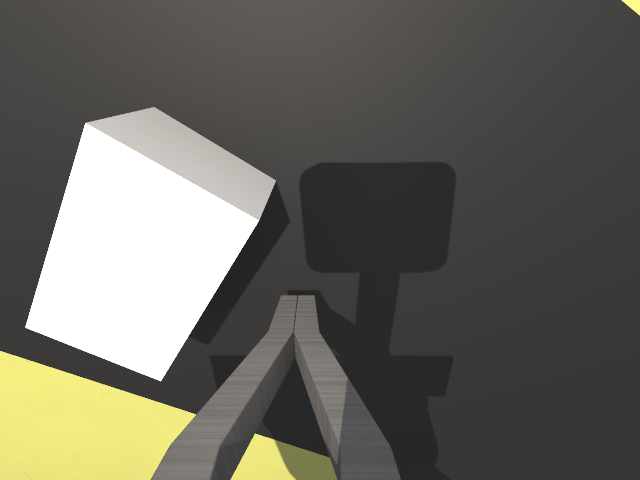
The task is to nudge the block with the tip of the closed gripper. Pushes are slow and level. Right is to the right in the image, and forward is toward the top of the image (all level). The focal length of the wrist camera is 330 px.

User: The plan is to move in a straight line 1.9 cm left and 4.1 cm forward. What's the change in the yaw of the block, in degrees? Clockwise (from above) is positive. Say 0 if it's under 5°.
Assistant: -27

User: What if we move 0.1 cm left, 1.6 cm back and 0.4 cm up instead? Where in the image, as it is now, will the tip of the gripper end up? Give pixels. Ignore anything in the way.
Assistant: (295, 347)

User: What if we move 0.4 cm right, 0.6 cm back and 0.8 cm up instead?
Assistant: (309, 335)

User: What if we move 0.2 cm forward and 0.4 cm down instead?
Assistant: (299, 297)

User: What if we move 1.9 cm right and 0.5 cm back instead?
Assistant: (349, 320)

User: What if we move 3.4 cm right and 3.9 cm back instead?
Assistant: (380, 381)
